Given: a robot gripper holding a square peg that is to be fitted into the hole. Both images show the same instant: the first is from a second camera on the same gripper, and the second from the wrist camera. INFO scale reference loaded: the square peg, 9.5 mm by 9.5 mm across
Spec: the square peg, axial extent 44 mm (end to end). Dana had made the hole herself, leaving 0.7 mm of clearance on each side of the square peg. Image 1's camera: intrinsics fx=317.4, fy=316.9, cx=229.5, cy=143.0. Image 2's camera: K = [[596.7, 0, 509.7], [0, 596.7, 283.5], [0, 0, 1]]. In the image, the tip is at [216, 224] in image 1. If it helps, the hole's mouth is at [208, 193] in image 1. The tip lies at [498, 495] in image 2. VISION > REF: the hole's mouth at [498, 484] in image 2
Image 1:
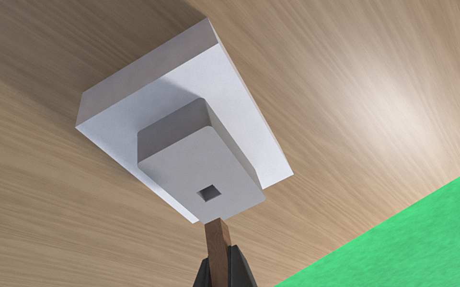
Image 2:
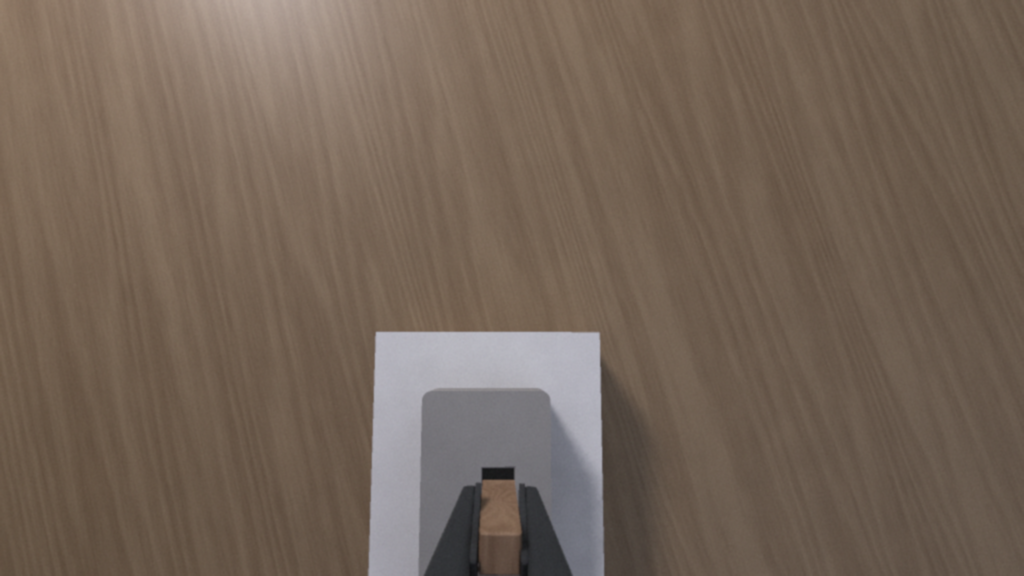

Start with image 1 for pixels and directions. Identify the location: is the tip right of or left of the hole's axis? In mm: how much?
right, 0.3 mm
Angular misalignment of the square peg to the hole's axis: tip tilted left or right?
right
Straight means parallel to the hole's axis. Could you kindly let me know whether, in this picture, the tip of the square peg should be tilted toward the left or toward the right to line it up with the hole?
The tip should be tilted toward the left.
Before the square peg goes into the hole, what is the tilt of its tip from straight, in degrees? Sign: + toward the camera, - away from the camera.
-4°
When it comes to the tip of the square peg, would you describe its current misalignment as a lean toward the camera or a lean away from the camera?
Away
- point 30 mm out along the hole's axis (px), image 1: [218, 238]
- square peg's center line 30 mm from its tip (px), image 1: [224, 276]
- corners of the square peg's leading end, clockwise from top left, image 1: [205, 223], [219, 217], [226, 225], [212, 231]
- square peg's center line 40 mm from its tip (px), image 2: [499, 547]
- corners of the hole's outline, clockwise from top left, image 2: [482, 468], [514, 467], [514, 501], [481, 501]
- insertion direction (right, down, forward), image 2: [-0.02, 0.13, 0.99]
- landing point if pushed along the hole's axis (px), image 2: [498, 481]
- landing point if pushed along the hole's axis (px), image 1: [209, 194]
